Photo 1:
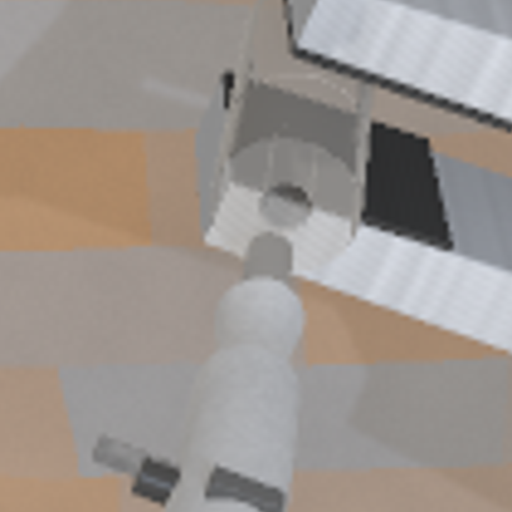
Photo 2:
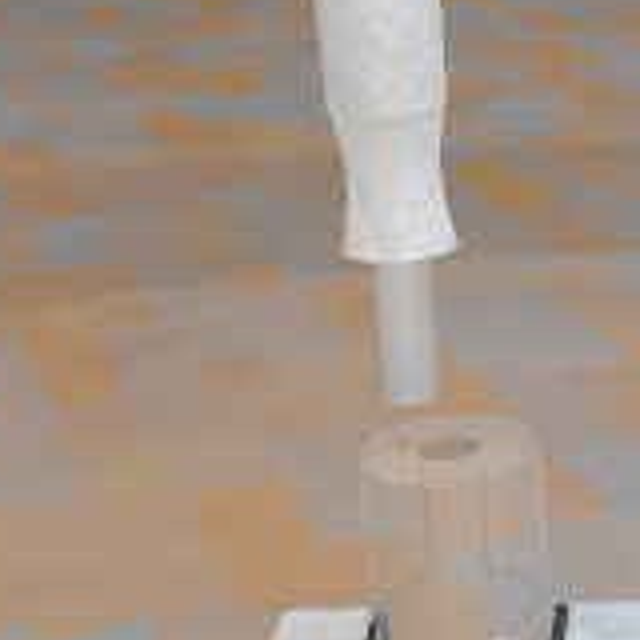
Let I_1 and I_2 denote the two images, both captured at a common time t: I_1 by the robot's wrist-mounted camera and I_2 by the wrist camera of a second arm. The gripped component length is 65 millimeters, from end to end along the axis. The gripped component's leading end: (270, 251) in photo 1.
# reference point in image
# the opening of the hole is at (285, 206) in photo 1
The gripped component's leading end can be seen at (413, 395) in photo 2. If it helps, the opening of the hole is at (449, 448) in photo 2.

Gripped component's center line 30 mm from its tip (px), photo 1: (235, 461)
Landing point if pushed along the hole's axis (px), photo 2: (418, 448)
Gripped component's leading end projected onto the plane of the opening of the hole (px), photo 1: (274, 227)
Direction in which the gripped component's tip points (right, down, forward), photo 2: [0.04, 0.95, 0.30]
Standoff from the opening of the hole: 4.0 mm
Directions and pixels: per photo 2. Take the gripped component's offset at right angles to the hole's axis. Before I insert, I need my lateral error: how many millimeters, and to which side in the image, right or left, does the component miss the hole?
2.2 mm, left
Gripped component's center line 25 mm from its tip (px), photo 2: (381, 42)
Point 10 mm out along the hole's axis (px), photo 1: (276, 267)
